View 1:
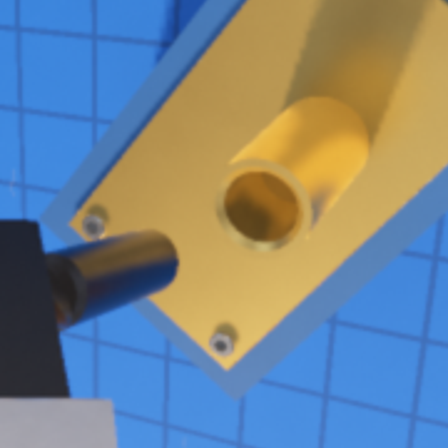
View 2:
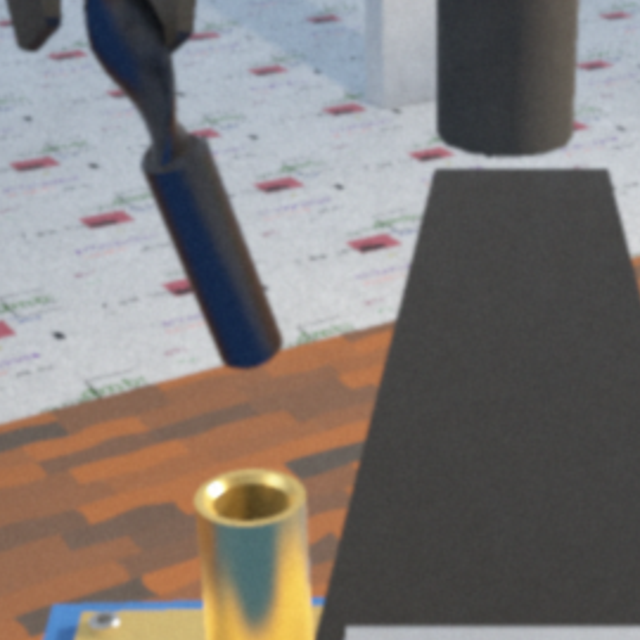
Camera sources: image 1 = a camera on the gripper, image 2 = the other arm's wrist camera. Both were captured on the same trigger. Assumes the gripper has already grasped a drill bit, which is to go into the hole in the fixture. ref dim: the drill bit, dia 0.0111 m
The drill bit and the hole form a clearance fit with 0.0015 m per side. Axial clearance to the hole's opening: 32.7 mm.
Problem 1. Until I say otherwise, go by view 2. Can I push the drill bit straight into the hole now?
Not yet. Swing the drill bit's back end 15.4° right and 7.5° away from the camera, pivoting on its leading end. Move the drill bit 2.2 mm left and 7.7 mm away from the camera. Then slide it straight in.
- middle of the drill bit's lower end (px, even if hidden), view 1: [149, 260]
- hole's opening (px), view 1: [258, 209]
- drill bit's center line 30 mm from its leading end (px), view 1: [76, 284]
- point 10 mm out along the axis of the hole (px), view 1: [239, 229]
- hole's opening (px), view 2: [250, 496]
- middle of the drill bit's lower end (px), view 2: [253, 353]
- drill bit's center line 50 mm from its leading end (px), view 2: [147, 87]
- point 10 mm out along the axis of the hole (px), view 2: [247, 449]
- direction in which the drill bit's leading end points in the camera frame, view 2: [0.21, 0.75, 0.63]
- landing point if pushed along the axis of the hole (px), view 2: [264, 517]
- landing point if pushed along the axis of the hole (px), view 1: [219, 192]

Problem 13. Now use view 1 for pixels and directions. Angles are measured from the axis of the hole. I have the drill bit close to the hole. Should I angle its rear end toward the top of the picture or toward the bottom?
Bottom

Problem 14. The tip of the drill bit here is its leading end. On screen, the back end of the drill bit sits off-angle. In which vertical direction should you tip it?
Down
